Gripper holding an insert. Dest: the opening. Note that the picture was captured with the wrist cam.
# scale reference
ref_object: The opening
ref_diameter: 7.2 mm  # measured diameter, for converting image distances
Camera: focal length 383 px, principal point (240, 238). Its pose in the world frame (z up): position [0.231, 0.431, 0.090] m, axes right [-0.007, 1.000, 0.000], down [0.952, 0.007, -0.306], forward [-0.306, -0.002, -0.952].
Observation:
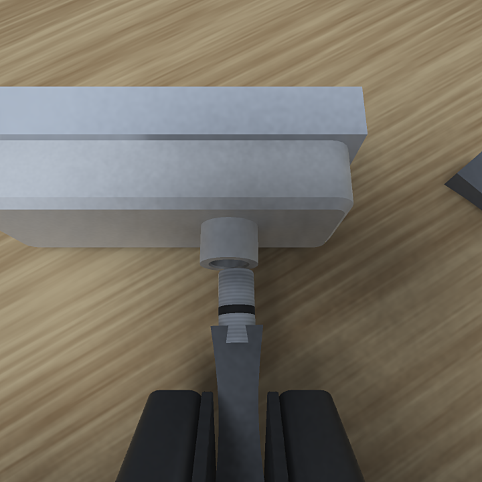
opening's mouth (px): (228, 264)
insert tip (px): (235, 272)
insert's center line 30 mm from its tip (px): (239, 443)
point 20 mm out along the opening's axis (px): (227, 373)
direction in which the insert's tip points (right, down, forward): [-0.02, -0.94, 0.34]
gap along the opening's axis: 1 mm
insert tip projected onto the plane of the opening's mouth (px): (235, 266)

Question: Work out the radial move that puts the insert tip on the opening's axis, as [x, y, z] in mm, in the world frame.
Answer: [0.0, -1.3, 1.5]

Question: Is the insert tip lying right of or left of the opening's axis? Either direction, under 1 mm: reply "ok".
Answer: right

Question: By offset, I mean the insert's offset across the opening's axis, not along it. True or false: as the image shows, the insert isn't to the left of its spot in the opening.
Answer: True

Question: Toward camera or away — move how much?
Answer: 1 mm toward the camera.

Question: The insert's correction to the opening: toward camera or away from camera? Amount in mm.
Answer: Toward camera, 1 mm.

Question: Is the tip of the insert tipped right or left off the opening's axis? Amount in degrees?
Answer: left, 1°
